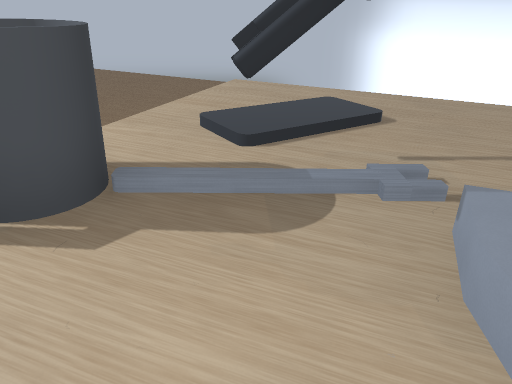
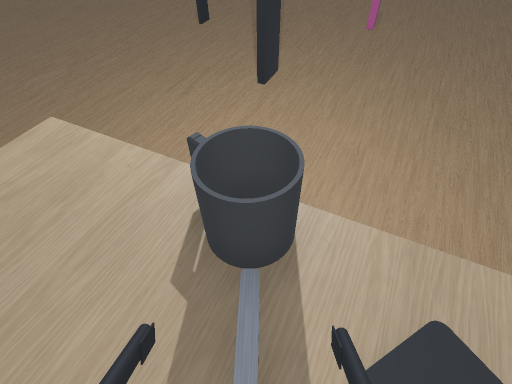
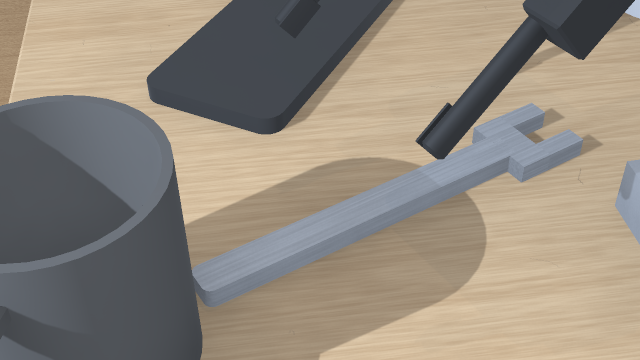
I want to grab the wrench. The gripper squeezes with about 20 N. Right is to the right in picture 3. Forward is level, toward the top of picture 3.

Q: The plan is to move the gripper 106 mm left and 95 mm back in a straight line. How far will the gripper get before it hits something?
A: About 88 mm
